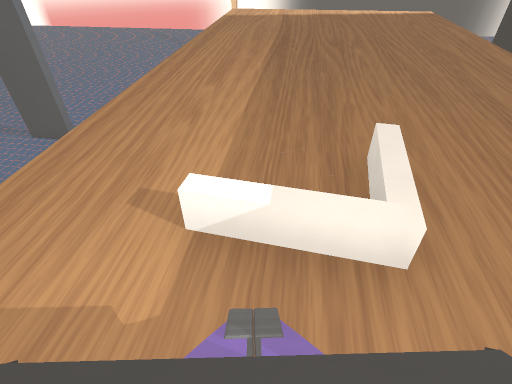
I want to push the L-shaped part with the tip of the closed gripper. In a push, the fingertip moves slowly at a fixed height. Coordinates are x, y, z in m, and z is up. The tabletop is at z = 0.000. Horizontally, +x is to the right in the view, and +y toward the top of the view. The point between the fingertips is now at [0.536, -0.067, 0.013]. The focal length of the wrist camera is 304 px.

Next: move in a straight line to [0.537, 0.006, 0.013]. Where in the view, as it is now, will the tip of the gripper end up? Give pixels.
[256, 201]

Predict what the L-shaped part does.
It slides, and turns clockwise by about 15° (seen from above).

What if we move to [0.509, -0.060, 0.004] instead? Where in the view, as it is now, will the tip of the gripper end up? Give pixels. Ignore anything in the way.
[193, 313]

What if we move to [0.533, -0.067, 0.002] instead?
[246, 330]

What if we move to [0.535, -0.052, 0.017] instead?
[252, 281]

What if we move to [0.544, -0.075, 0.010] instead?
[273, 339]
